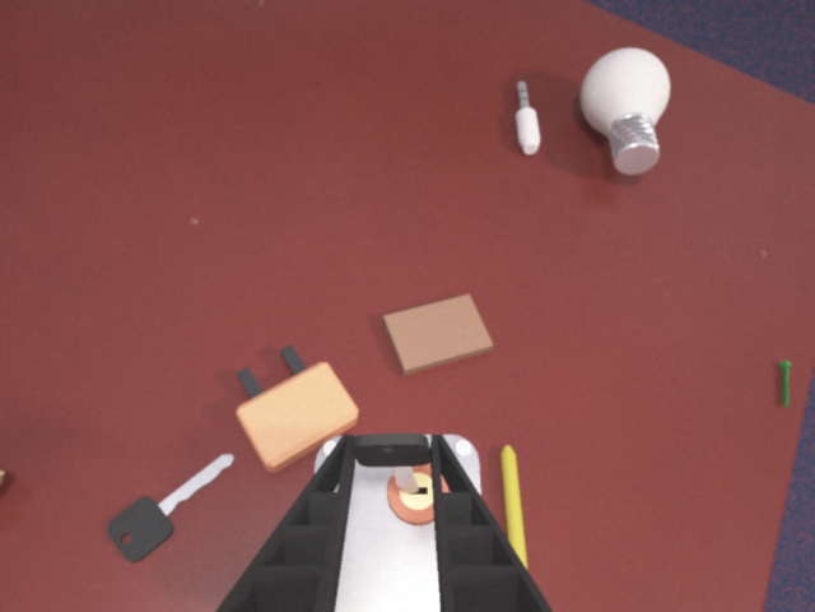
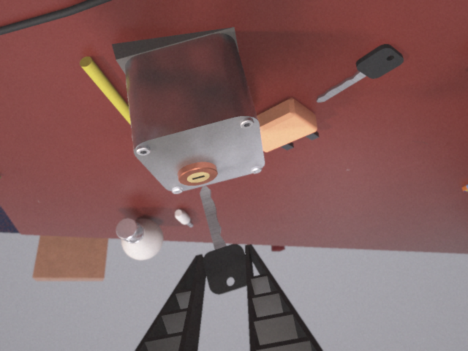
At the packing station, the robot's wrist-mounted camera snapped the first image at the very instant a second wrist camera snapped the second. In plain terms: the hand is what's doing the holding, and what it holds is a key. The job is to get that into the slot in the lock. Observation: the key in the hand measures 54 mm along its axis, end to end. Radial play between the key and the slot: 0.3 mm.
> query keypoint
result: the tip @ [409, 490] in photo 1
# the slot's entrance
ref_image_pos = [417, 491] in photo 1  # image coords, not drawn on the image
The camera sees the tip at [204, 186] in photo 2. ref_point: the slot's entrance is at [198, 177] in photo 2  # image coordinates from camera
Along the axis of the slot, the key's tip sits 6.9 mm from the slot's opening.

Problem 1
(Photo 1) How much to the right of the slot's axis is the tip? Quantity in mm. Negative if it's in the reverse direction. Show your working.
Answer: Tip at [409, 490], slot at [417, 491]
Gap along the axis ≈ 6.9 mm
Pushed straight in, it lands at [410, 495]
Its miss has a component of 7.2 px to the left
Scale that way ≈ 2.93 px/mm
Offset = 7.2 / 2.93 = 2.5 mm
Answer: -2.5
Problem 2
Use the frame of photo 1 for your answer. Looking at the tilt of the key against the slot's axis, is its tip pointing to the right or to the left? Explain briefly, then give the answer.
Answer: Tip at [409, 490]
50 mm back along its center line: [388, 443]
If it were straight, that would be at [401, 442]
The difference has a component of 13.3 px to the left
At about 3.86 px/mm, that's 13.3 / 3.86 = 3.4 mm
Its rear end leans asin(3.4 / 50) = 4° that way, so its tip points to the right
Answer: Right
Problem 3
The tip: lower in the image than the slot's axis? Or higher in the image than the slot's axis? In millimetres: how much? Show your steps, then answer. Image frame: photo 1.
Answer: Tip at [409, 490], slot at [417, 491]
Gap along the axis ≈ 6.9 mm
Pushed straight in, it lands at [410, 495]
Its miss has a component of 4.7 px toward the bottom of the picture
Scale that way ≈ 2.99 px/mm
Offset = 4.7 / 2.99 = 1.6 mm
Answer: 1.6 mm lower
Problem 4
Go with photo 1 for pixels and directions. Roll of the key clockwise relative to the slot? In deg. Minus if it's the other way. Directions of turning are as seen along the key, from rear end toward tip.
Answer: 0
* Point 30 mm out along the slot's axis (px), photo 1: [414, 466]
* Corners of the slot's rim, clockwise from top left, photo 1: [408, 487], [427, 487], [427, 494], [407, 494]
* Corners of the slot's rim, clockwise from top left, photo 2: [191, 178], [204, 175], [205, 176], [192, 179]
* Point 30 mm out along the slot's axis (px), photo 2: [208, 230]
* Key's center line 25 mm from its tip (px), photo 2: [216, 231]
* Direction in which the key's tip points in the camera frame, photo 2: [-0.28, -0.87, 0.41]
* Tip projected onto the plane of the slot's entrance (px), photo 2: [202, 175]
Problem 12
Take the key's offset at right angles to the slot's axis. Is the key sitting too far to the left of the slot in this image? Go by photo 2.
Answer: No
